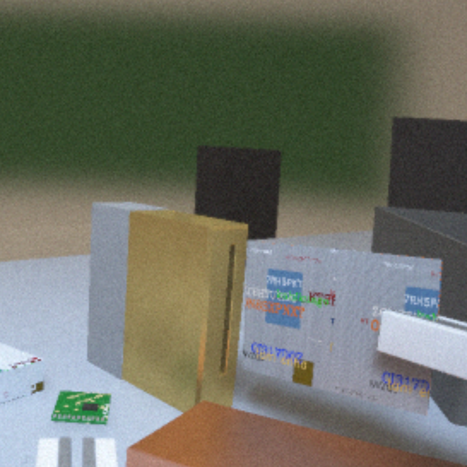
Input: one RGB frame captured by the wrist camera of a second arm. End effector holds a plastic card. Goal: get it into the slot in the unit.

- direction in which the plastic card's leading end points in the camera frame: [-0.59, -0.09, 0.80]
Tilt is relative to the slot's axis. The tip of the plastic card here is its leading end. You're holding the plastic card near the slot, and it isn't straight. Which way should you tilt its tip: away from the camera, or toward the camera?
away
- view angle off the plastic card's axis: 51.8 degrees
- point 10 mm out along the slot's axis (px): (245,317)
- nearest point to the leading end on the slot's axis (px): (238,314)
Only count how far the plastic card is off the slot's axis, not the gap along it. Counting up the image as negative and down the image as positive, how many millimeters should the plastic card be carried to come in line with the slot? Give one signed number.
+4.4 mm
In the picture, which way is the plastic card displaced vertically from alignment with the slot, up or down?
Up
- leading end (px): (245,305)
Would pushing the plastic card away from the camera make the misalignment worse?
Yes
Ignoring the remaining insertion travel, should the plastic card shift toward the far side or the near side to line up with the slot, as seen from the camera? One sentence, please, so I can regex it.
It should shift toward the near side.
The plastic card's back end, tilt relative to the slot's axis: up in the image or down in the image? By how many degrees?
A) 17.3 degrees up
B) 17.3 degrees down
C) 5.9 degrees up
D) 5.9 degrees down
C
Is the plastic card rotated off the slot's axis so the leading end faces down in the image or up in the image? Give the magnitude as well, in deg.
5.9 degrees down
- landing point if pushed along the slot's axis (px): (235,302)
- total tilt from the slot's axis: 7.1 degrees
